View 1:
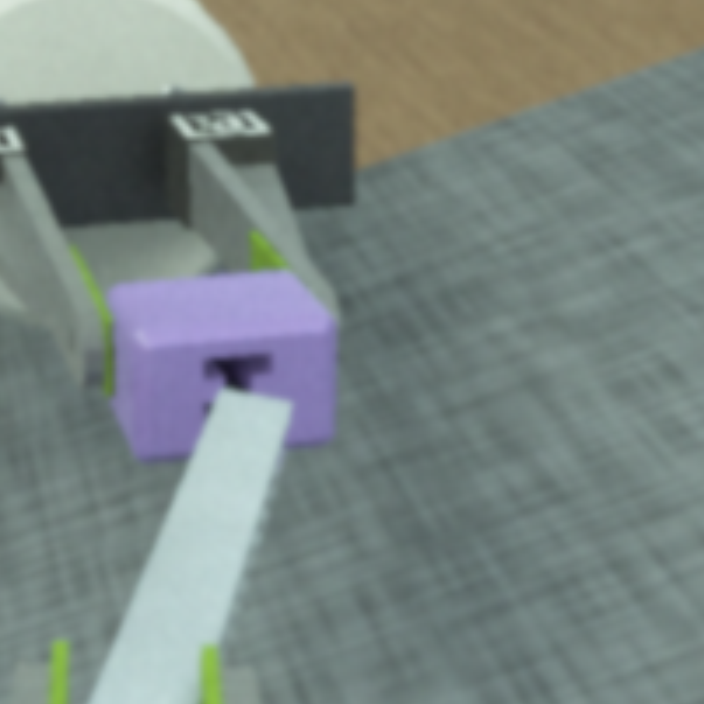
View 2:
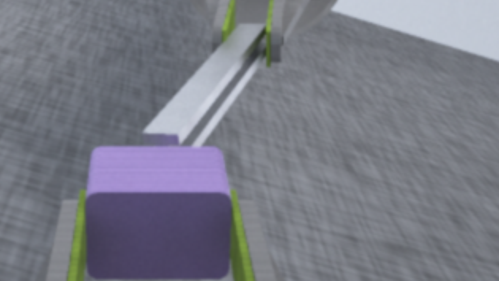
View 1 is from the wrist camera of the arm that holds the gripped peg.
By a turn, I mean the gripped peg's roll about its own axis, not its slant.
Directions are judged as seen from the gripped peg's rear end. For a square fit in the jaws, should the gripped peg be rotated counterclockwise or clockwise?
counterclockwise
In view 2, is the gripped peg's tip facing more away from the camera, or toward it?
toward
